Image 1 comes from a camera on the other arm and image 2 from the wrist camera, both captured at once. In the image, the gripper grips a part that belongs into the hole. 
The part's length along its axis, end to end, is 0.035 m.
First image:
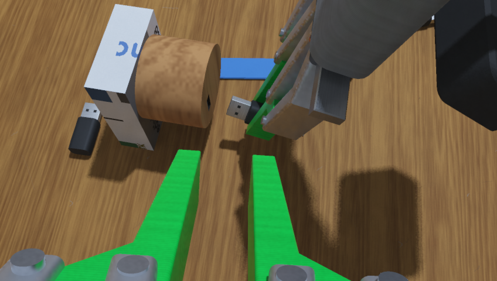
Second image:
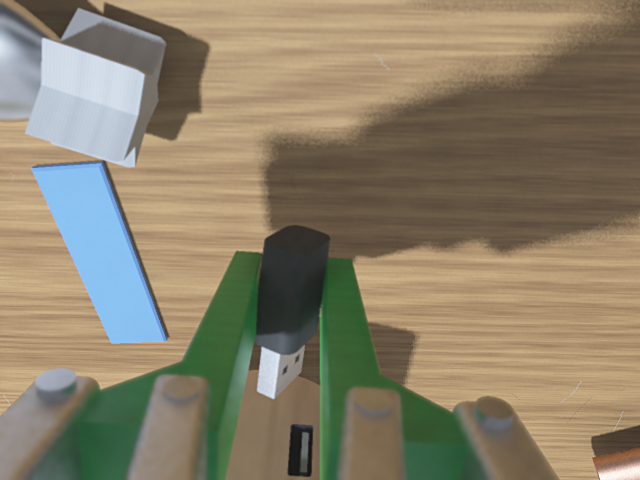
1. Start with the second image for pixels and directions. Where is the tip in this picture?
[279, 381]

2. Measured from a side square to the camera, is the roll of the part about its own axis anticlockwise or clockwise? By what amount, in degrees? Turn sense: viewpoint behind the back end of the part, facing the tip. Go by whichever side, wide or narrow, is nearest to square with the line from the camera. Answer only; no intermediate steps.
clockwise, 27°

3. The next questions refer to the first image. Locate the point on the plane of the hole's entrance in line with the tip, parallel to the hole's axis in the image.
[212, 102]

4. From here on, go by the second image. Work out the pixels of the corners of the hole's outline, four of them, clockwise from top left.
[290, 423], [313, 425], [311, 477], [287, 475]

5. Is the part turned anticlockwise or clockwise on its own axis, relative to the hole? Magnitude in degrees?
clockwise, 28°

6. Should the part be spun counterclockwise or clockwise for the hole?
Counterclockwise

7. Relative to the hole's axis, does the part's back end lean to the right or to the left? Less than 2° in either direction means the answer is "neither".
right

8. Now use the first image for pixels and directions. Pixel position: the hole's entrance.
[208, 102]

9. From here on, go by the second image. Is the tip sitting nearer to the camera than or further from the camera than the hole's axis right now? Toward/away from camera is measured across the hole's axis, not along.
further

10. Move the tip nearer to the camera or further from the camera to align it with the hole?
nearer

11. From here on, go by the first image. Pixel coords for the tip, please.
[229, 105]

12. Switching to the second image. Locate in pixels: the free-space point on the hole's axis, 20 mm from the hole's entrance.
[306, 392]

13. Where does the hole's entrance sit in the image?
[300, 449]

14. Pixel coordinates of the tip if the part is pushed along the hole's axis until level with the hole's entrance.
[278, 410]

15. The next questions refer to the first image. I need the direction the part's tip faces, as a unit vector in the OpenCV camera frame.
[-0.94, -0.31, -0.12]

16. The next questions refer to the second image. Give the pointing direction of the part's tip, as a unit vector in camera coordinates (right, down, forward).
[-0.13, 0.91, 0.39]

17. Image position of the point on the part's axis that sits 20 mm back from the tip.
[289, 303]

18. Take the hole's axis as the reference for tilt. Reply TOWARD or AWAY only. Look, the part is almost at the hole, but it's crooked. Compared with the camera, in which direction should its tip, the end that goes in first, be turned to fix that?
AWAY

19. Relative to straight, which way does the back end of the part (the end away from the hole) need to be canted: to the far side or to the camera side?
Camera side

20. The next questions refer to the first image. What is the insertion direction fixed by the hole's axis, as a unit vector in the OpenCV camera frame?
[-0.98, -0.17, 0.09]

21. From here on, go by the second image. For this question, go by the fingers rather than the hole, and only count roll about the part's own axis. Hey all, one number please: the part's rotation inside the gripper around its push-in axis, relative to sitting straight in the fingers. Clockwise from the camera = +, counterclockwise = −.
28°

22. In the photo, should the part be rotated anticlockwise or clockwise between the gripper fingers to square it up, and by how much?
It should be rotated 28° anticlockwise between the fingers.

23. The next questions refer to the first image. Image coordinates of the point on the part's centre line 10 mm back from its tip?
[245, 110]

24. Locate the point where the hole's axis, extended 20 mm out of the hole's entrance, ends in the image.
[242, 108]

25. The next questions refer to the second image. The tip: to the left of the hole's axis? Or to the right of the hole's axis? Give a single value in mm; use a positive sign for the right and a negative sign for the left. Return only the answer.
-5.7

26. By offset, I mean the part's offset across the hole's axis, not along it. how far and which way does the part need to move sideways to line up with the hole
5.7 mm right

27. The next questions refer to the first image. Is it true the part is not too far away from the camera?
No

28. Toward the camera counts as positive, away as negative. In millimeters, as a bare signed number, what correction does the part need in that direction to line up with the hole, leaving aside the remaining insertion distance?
11.3

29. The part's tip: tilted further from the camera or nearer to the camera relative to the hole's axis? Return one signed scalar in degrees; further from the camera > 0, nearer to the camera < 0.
-11

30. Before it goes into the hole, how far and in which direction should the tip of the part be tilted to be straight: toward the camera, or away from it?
11° away from the camera
